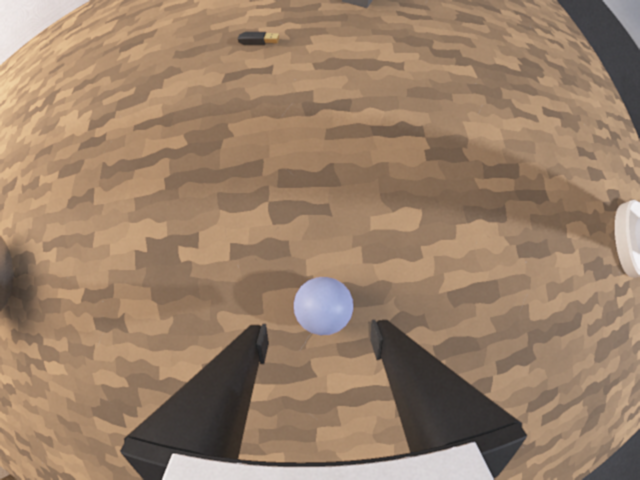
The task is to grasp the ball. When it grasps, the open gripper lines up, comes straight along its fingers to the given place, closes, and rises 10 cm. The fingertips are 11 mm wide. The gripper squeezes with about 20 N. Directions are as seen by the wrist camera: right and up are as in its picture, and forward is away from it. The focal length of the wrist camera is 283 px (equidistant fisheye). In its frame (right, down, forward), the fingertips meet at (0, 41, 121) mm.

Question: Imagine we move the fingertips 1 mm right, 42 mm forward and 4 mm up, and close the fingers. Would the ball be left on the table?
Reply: No
